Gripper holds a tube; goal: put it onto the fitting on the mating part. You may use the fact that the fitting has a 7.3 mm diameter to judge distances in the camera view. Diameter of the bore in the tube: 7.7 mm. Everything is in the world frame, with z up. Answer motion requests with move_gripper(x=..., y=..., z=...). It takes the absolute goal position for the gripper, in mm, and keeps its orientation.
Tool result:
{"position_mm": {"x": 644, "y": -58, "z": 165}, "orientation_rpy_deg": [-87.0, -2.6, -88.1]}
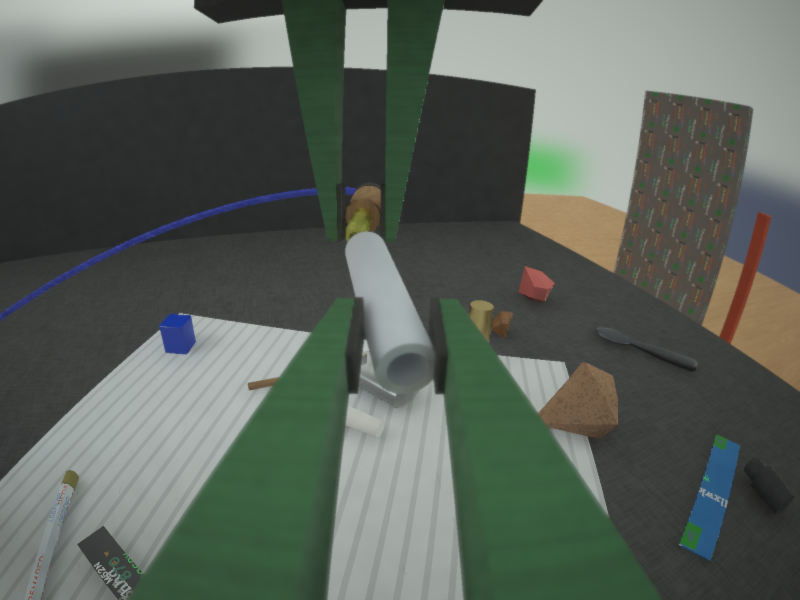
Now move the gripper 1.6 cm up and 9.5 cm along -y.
move_gripper(x=644, y=-153, z=181)
